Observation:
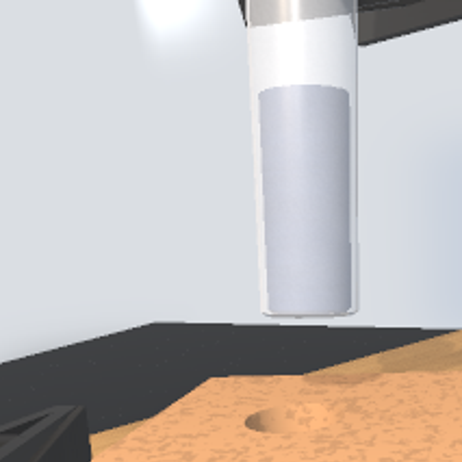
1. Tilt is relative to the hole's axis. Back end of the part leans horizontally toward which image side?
Right

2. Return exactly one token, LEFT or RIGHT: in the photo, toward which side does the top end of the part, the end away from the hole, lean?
RIGHT

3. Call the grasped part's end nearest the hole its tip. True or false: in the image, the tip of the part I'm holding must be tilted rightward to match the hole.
True

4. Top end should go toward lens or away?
toward

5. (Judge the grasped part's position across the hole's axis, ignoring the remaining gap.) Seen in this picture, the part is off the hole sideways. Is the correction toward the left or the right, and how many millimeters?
Toward the left, 8 mm

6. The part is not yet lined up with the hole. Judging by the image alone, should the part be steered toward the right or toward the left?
Toward the left

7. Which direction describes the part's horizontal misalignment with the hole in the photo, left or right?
Right
